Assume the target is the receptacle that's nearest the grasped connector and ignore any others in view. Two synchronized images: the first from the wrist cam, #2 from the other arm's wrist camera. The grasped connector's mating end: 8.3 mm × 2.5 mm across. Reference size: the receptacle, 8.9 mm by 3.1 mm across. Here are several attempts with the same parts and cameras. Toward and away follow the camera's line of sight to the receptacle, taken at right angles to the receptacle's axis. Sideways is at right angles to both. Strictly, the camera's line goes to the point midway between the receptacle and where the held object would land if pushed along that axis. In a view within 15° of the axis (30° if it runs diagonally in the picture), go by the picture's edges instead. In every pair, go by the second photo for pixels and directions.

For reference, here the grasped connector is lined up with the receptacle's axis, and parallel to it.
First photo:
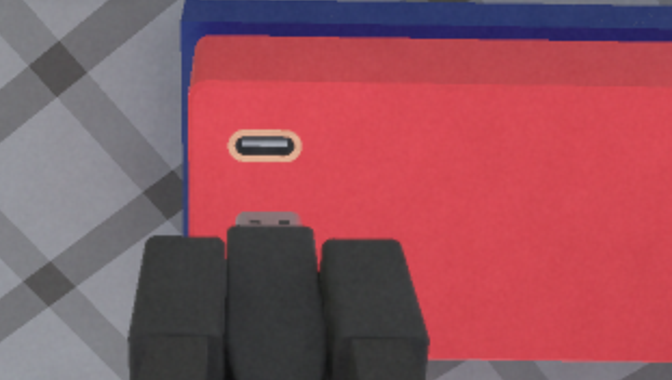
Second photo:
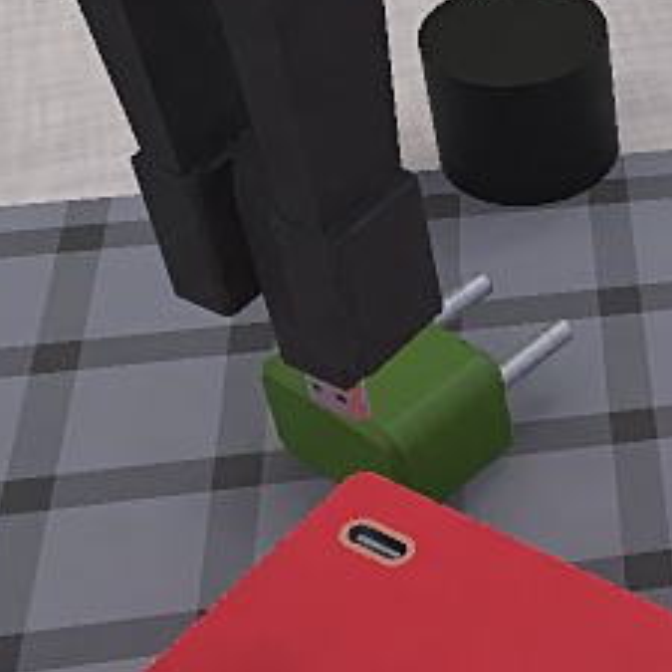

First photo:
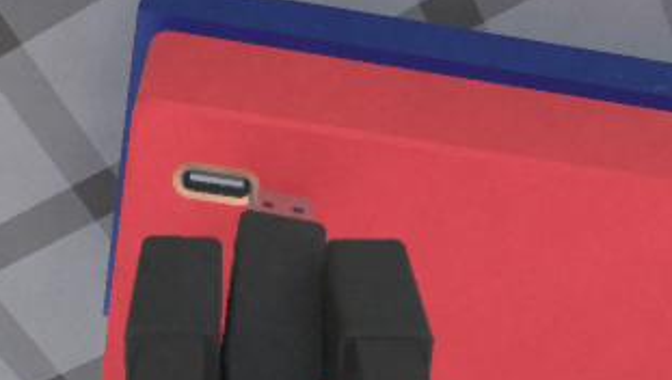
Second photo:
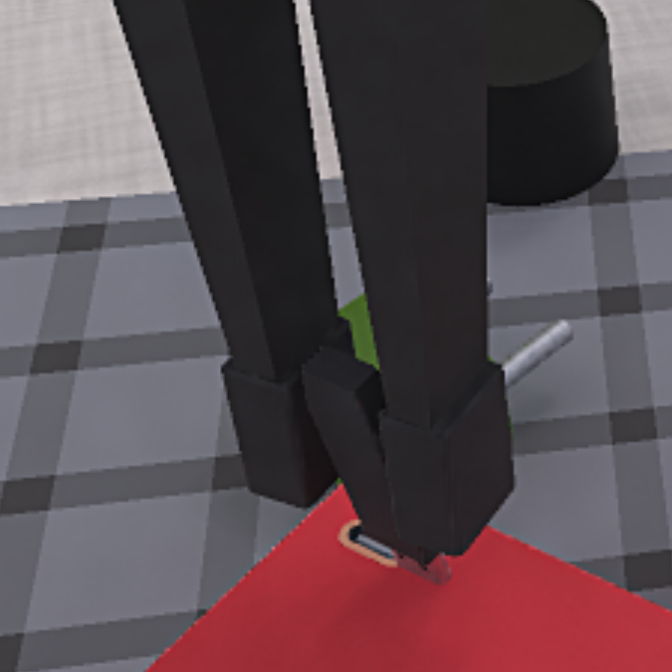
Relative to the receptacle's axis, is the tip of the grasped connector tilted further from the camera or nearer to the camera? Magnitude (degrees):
further, 2°
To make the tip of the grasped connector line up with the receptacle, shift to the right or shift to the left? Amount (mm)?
left, 4.8 mm
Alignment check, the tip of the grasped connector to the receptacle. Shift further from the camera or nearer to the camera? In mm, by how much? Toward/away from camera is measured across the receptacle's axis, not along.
further, 6.9 mm

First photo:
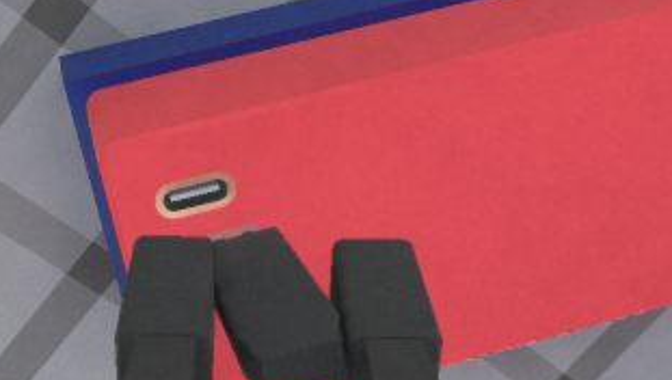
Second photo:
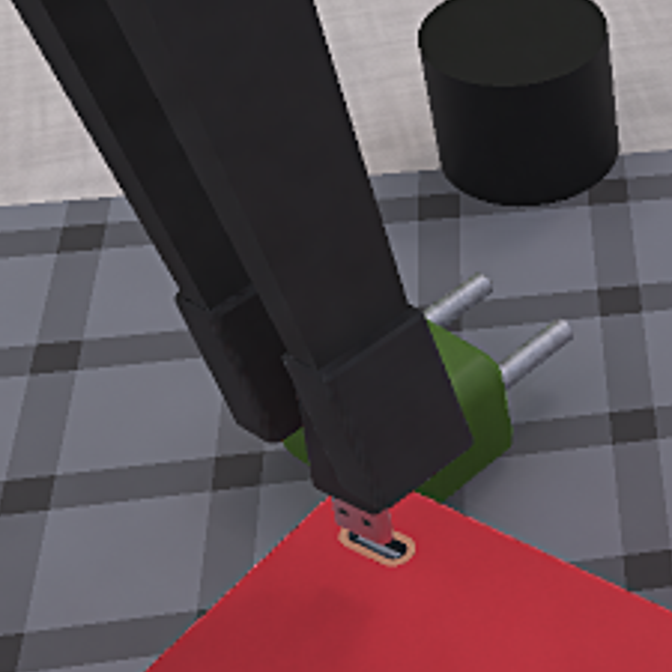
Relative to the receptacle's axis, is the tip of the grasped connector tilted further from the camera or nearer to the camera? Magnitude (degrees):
nearer, 3°
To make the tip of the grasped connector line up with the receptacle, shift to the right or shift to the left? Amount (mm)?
right, 1.1 mm
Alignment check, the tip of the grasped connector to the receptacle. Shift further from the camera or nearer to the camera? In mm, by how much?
further, 4.3 mm

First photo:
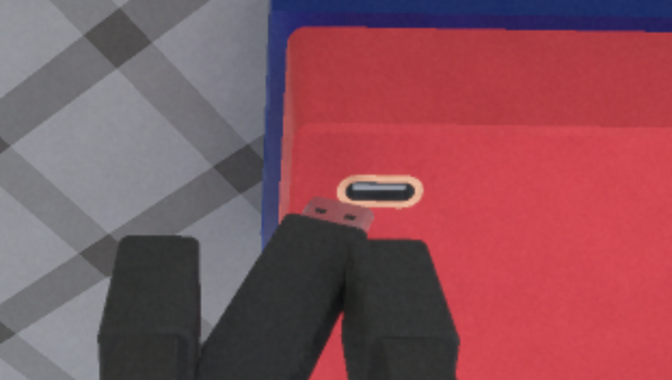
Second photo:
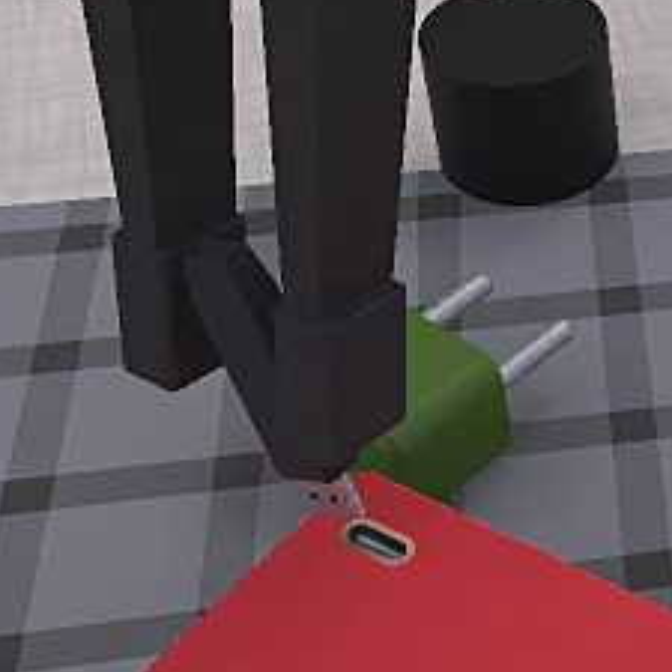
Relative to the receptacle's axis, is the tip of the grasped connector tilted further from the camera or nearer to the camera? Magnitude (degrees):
nearer, 19°
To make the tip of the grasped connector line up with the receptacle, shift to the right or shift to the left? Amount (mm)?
right, 3.4 mm
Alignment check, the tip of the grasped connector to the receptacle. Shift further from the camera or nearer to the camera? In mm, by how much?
nearer, 3.7 mm

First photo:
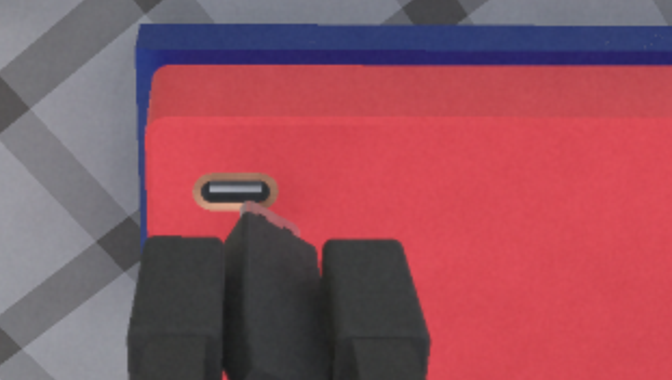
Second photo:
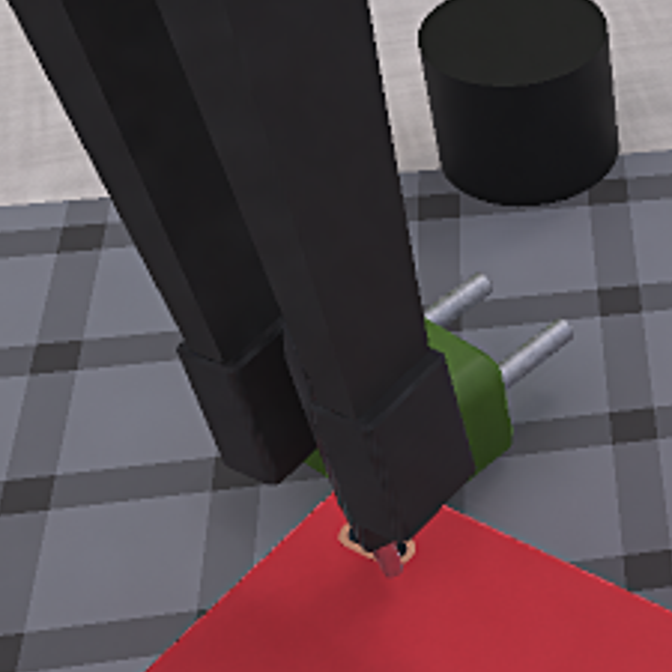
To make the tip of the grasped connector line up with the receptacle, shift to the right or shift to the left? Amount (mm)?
left, 0.5 mm
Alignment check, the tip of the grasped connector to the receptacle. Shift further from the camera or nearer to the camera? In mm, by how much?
further, 5.0 mm
